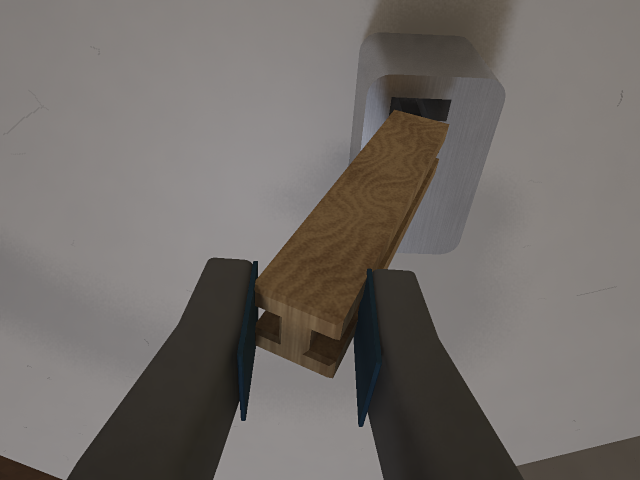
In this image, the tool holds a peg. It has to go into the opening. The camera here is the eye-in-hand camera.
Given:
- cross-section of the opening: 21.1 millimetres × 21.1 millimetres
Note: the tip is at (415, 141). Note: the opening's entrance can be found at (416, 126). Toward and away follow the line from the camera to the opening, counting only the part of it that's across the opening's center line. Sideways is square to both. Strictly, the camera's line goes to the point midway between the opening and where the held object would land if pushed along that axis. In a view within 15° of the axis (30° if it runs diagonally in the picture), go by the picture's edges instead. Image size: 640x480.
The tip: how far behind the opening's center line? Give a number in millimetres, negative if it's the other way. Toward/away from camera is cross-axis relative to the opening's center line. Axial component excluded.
-0.8
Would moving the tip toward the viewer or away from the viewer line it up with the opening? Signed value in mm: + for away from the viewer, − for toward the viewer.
+0.8
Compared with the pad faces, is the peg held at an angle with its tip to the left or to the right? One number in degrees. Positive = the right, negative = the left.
+23.9
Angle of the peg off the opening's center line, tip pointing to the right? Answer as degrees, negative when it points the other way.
+20.8
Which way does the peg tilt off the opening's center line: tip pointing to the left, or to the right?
right
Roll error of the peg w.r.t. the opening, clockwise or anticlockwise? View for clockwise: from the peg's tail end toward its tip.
clockwise
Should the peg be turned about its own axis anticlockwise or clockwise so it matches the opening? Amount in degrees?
2.5° anticlockwise
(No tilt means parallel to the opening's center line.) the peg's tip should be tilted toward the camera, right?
yes
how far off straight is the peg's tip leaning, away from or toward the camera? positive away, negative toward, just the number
+11.9°
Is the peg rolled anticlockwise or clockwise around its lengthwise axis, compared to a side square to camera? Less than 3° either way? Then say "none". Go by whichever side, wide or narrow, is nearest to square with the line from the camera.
anticlockwise
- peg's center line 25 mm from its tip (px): (394, 174)
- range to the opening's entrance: 17.4 cm
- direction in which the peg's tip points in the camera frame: [0.41, -0.57, 0.71]
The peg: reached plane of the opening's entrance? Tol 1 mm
no
